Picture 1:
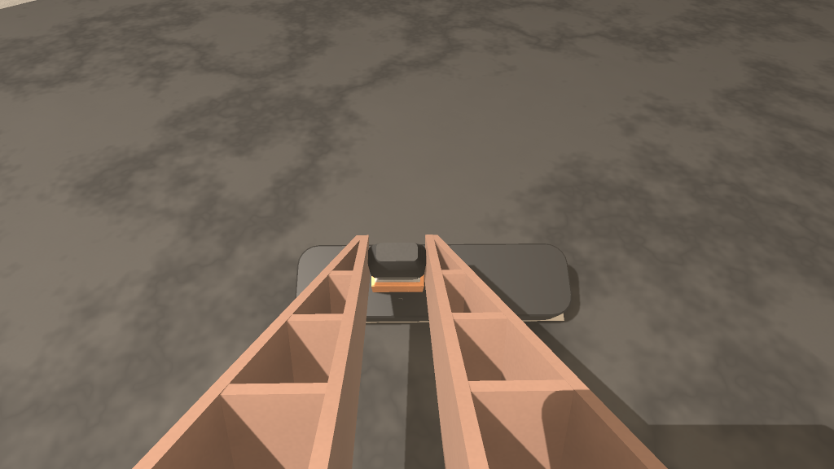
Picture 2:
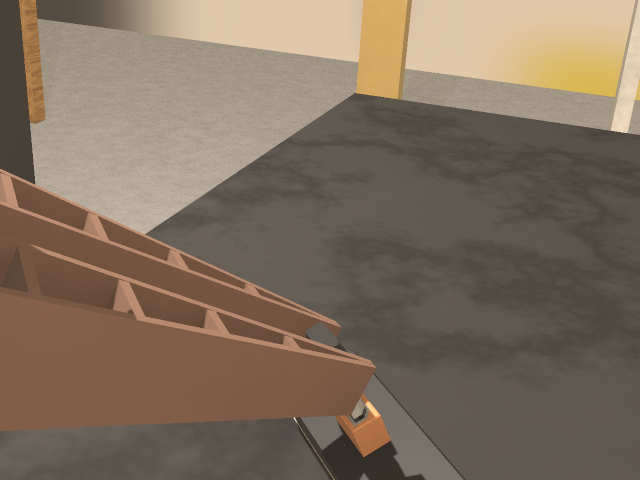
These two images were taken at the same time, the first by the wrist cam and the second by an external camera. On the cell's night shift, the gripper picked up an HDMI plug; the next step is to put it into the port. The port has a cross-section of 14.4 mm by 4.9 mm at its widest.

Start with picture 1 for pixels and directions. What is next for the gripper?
It's lined up and straight, so slide it straight in.
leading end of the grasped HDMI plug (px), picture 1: [397, 272]
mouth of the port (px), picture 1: [397, 272]
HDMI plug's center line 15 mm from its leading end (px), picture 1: [397, 261]
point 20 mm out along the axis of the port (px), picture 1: [397, 258]
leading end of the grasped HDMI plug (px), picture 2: [350, 402]
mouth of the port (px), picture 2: [352, 404]
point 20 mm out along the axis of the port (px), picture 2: [331, 356]
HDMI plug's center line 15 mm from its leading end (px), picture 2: [334, 366]
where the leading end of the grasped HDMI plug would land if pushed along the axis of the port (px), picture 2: [351, 404]
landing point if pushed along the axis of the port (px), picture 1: [397, 273]
